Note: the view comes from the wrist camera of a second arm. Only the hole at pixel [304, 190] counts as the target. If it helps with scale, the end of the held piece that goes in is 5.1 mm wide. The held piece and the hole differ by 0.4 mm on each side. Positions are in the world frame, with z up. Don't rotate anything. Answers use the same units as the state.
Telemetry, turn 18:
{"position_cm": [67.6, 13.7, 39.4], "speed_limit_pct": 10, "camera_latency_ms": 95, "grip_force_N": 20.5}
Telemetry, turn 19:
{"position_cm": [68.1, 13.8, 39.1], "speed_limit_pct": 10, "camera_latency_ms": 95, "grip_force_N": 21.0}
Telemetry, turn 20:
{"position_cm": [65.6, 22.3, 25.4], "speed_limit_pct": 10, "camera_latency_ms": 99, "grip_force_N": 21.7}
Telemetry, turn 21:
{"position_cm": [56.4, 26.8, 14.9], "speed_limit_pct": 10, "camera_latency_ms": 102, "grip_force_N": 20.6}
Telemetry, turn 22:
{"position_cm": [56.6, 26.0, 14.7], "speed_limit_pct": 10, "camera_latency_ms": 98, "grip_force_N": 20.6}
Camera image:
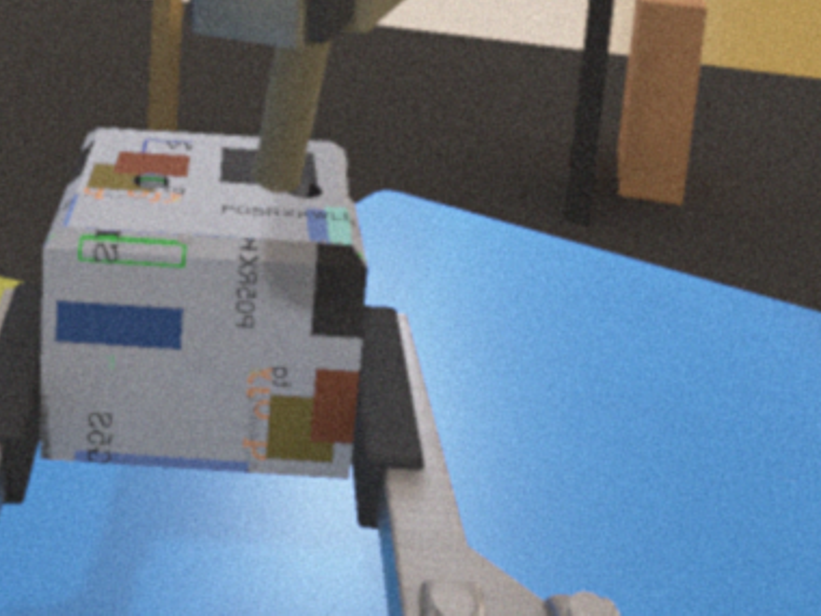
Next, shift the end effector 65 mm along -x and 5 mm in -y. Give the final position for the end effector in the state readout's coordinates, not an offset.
[50.1, 25.5, 14.7]

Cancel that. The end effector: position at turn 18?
[67.6, 13.7, 39.4]
